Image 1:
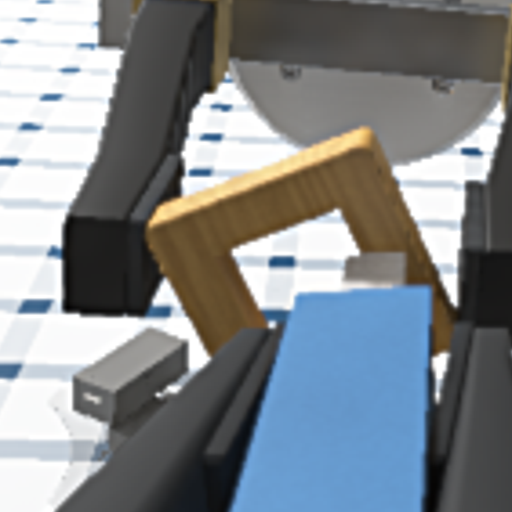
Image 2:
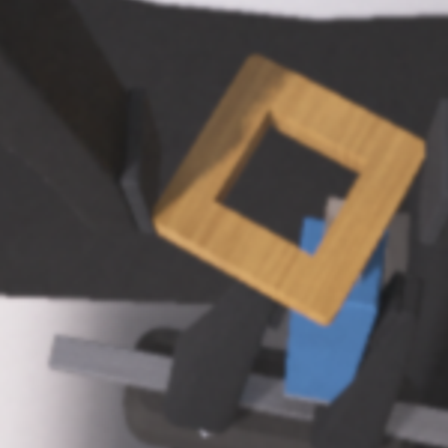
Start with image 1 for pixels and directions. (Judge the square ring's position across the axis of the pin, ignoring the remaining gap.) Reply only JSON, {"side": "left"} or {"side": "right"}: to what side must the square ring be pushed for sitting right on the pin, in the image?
{"side": "right"}
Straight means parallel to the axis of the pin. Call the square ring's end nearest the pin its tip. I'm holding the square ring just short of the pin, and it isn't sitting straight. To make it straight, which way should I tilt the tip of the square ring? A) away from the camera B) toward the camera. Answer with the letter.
B
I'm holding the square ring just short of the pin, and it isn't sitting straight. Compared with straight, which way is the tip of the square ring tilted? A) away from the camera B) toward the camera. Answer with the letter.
A
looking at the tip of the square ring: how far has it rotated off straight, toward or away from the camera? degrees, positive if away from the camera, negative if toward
+3.7°
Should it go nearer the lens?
Yes
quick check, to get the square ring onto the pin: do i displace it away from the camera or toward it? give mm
toward the camera, 4.5 mm
